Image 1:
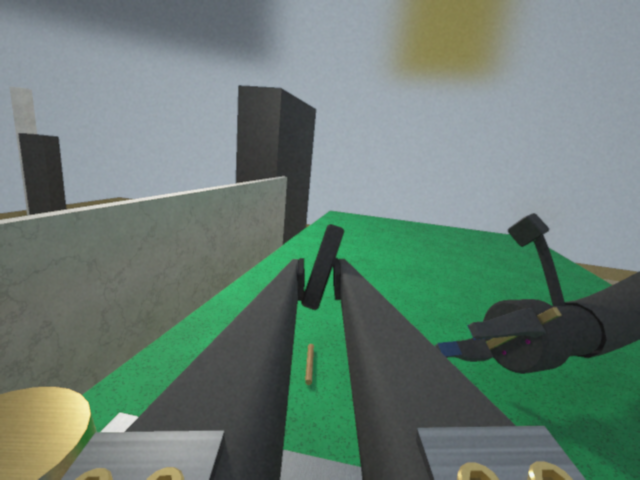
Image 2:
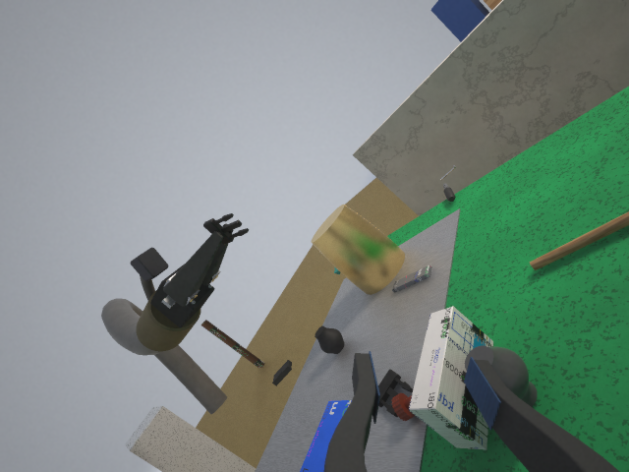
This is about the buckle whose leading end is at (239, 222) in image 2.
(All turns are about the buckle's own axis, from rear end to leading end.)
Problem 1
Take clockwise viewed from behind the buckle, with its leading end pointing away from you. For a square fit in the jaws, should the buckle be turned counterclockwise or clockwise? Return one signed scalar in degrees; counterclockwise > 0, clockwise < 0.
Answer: 20
